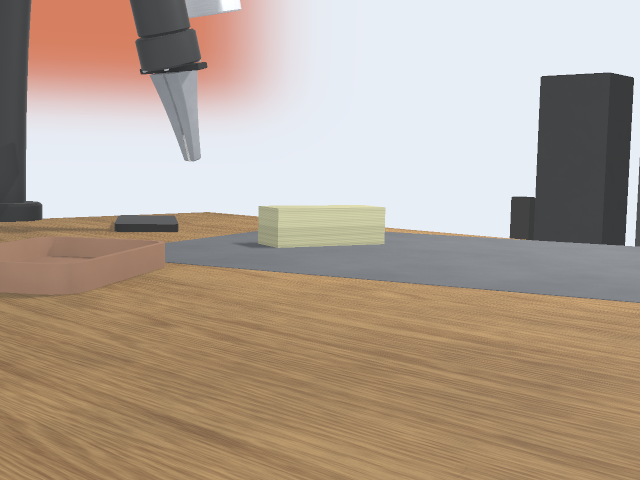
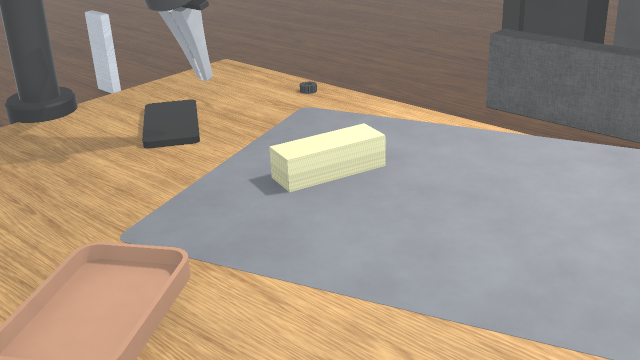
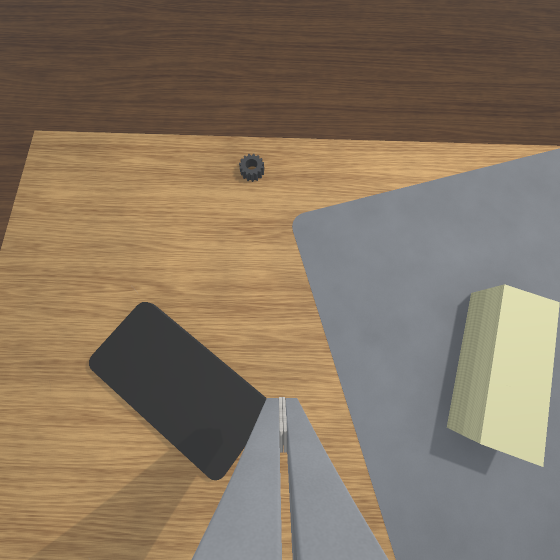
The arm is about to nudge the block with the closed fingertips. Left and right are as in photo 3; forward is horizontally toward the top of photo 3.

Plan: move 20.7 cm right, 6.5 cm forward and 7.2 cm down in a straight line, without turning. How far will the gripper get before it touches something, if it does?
About 16.1 cm
